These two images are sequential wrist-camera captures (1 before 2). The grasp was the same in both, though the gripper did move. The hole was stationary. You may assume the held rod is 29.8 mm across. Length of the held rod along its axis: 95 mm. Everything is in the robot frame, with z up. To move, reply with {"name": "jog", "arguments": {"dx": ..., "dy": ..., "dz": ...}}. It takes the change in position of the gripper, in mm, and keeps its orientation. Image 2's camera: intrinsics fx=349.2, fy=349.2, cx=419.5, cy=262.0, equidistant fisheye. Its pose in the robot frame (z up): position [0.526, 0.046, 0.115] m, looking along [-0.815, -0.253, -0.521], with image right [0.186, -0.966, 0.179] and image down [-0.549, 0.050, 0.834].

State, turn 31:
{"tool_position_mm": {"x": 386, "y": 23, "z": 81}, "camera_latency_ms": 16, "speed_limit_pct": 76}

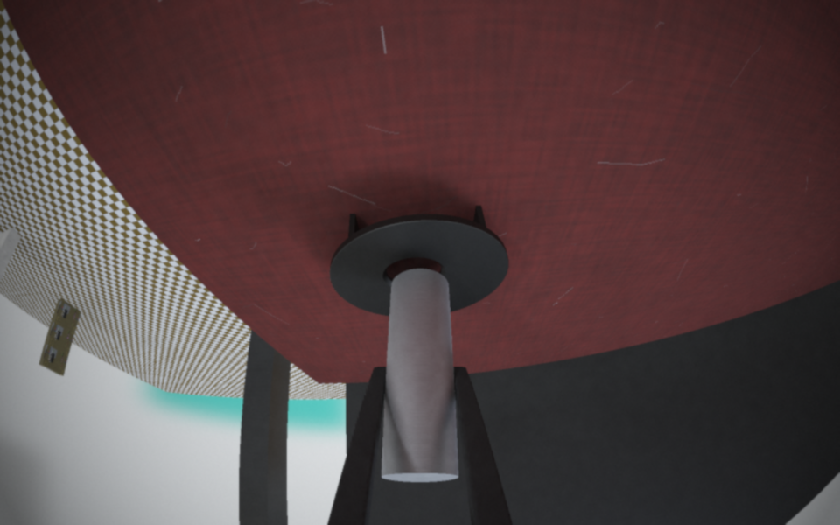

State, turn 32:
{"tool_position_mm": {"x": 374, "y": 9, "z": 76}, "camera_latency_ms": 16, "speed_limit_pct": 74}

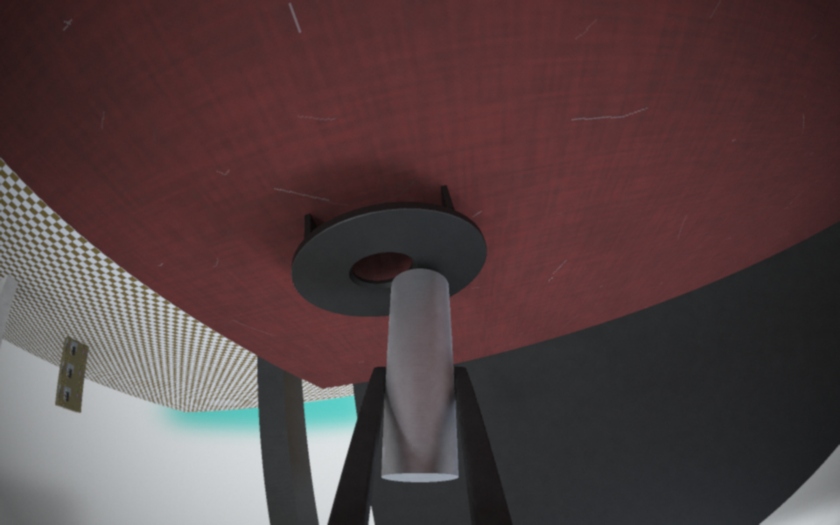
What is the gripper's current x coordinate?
374 mm
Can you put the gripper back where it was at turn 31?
{"name": "jog", "arguments": {"dx": 12, "dy": 14, "dz": 5}}
